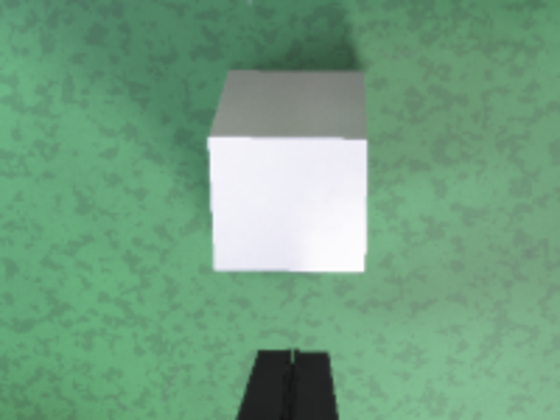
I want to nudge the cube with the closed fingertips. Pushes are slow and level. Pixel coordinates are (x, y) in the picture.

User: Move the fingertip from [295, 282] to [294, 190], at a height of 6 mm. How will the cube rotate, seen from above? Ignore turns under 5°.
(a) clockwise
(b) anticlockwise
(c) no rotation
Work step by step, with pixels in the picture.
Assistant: In the picture, it goes mostly up.
The center of mass is at [292, 166]. Projected to the push's height, it's at [294, 148].
The push's line passes through the center of mass.
Pushing up, through the center of mass, slides it with almost no turn.
Answer: c
